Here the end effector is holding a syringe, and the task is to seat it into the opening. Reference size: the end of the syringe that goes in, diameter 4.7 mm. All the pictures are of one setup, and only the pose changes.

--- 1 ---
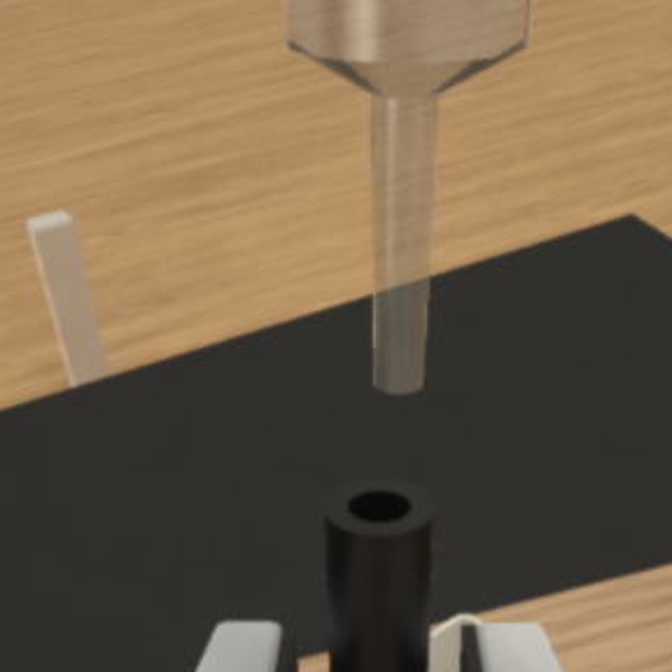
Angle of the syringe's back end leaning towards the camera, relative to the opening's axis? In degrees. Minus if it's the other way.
-1
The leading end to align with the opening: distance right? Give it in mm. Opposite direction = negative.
-1.5

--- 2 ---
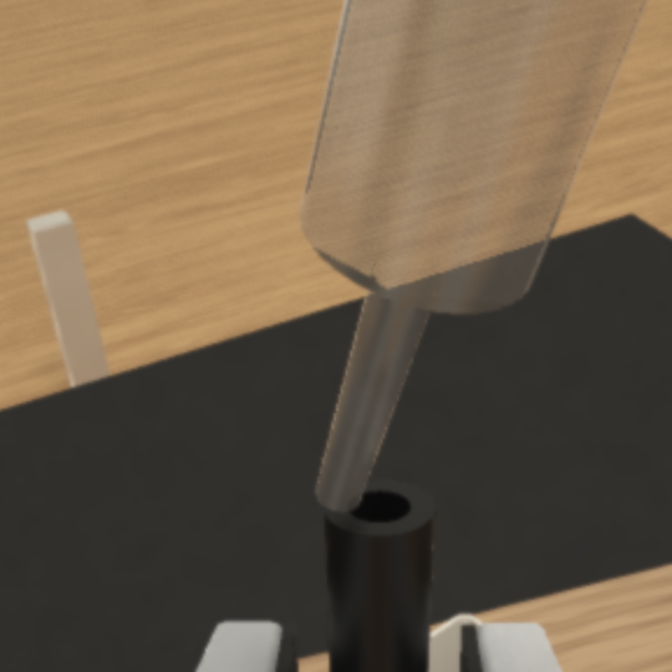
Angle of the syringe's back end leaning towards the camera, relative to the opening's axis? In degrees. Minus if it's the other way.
14
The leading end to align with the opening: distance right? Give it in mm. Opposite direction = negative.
3.4

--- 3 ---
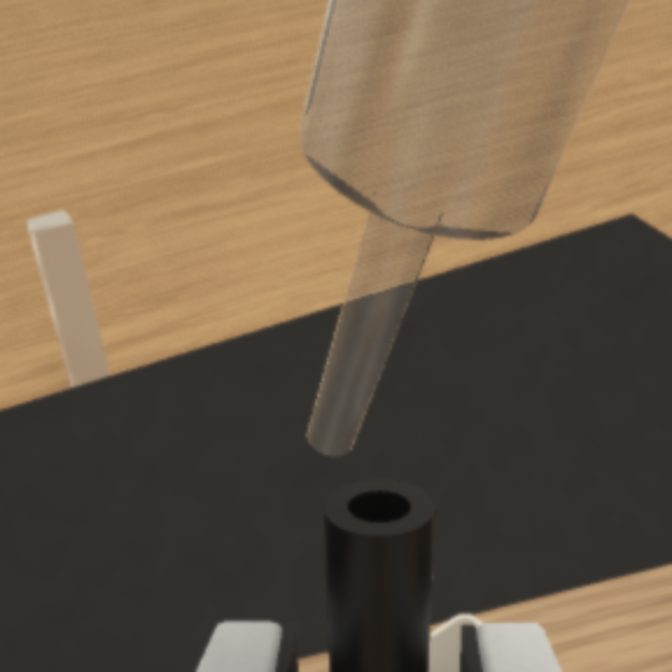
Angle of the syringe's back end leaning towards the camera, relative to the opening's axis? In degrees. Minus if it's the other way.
15
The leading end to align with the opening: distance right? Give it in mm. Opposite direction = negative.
4.0

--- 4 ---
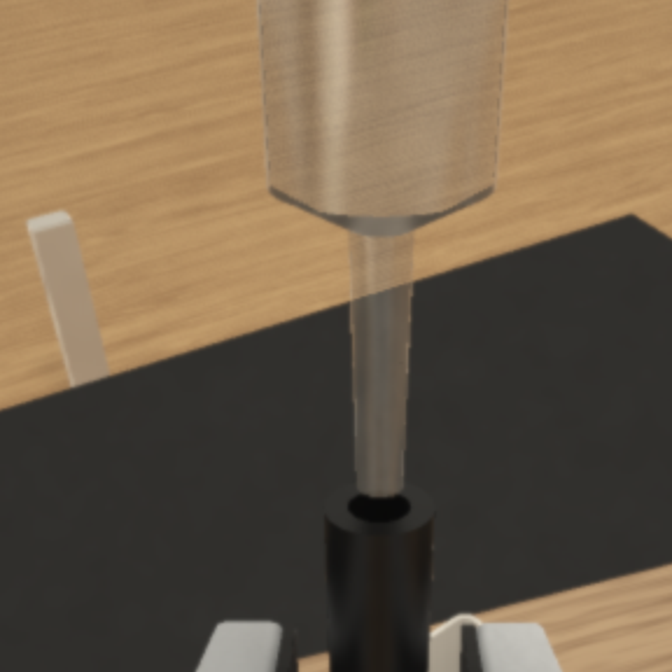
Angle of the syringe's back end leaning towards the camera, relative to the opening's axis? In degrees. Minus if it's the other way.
0
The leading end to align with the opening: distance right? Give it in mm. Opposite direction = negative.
0.0

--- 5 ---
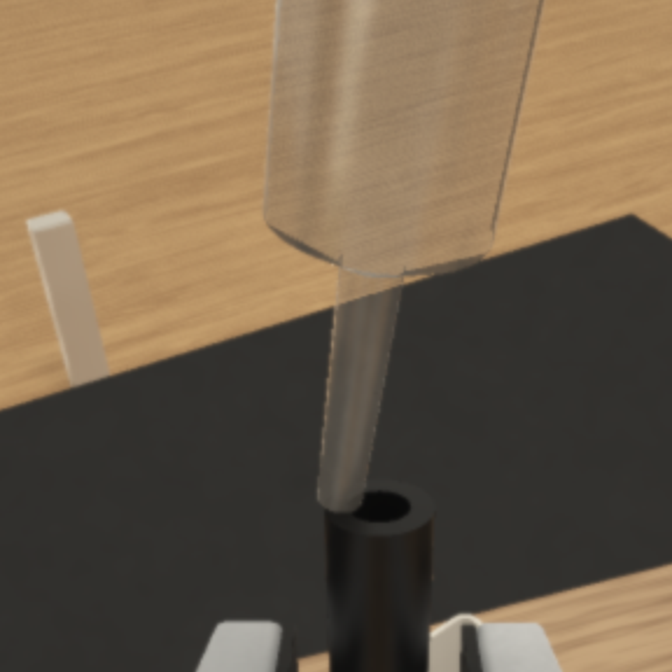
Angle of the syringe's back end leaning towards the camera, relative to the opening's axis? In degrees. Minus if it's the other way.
7
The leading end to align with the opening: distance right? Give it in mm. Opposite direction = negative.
3.3

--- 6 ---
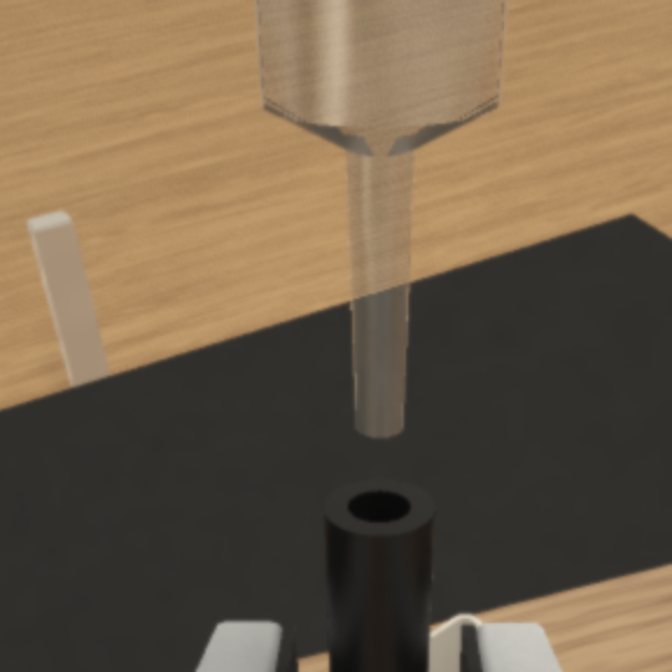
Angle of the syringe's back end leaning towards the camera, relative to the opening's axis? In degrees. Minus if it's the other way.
0
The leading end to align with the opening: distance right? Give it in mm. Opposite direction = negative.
0.0

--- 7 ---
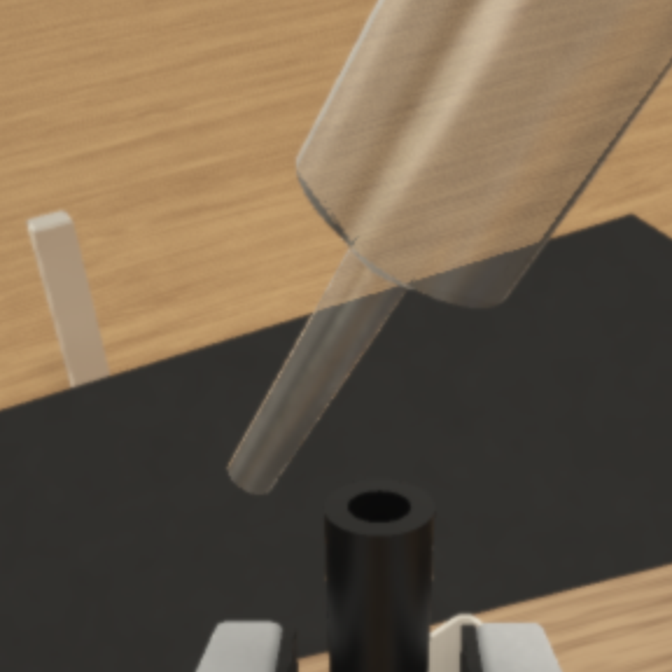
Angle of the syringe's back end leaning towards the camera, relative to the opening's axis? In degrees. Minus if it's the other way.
12
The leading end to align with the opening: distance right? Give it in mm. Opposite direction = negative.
10.4
